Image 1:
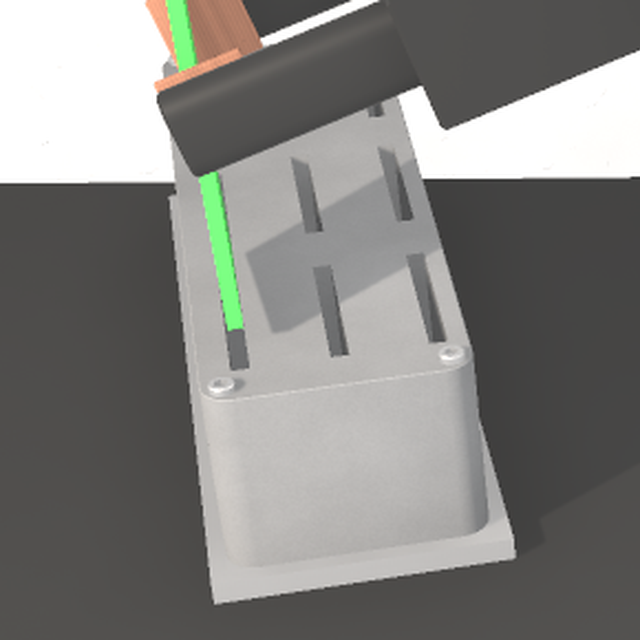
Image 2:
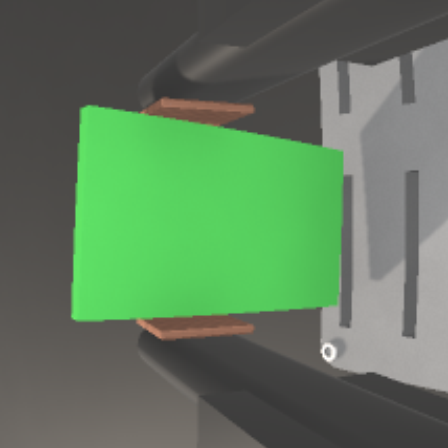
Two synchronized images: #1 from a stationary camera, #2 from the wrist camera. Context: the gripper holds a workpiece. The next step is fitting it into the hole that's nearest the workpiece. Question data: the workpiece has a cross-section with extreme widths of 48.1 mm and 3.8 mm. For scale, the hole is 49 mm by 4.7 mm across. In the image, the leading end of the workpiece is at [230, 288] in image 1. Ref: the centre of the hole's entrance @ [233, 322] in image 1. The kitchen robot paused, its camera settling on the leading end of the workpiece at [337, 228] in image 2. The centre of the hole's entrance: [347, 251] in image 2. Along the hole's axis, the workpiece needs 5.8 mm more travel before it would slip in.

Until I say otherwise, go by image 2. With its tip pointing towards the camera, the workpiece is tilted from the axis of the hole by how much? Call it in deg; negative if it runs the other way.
1
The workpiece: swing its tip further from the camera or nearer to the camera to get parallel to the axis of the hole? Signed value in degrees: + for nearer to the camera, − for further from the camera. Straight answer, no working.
-1
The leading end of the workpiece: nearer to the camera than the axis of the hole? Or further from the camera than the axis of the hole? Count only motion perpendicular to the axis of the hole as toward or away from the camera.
nearer
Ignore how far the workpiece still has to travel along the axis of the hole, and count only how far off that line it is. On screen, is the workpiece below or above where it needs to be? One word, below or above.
above
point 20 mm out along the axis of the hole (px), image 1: [222, 252]
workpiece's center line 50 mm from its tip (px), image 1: [196, 105]
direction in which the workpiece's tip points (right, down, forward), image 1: [0.07, 0.85, 0.52]
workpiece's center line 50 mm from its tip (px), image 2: [212, 220]
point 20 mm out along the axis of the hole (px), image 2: [306, 254]
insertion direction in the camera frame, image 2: [0.84, 0.00, 0.54]
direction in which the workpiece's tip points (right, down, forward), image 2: [0.86, 0.05, 0.52]
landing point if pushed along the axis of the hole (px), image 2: [348, 227]
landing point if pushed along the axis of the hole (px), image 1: [233, 308]
